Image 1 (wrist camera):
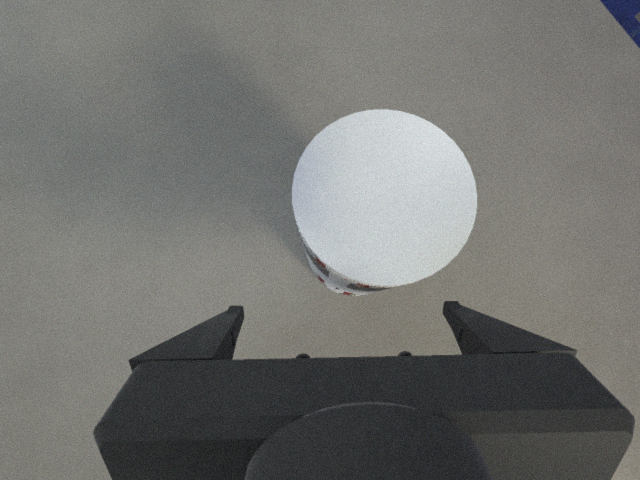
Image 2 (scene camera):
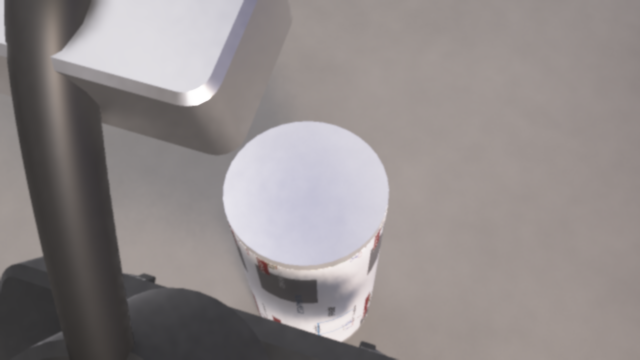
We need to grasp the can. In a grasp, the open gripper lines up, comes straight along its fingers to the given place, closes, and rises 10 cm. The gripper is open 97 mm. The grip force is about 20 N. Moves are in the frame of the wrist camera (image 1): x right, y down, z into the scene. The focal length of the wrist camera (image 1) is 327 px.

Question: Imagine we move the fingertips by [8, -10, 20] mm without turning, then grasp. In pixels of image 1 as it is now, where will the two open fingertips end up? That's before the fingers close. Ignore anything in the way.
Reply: [266, 284] and [443, 280]

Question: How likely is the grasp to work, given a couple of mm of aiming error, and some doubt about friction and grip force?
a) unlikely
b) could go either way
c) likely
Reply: a
